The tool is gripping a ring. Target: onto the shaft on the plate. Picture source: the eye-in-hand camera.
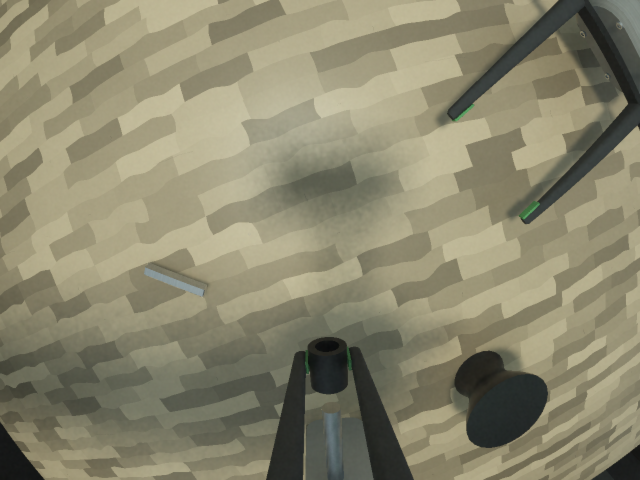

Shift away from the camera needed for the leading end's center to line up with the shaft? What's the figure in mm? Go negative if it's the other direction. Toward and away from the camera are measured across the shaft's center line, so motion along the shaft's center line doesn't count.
0.6
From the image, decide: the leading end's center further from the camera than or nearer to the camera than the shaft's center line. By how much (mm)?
Nearer, 0.6 mm
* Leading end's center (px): [329, 383]
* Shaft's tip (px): [331, 407]
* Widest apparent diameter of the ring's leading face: 37 px
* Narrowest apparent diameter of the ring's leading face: 21 px
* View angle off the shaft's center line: 51 degrees
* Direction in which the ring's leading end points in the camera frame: [0.06, 0.98, 0.20]
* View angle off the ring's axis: 55 degrees
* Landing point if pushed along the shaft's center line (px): [331, 408]
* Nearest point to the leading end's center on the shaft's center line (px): [329, 383]
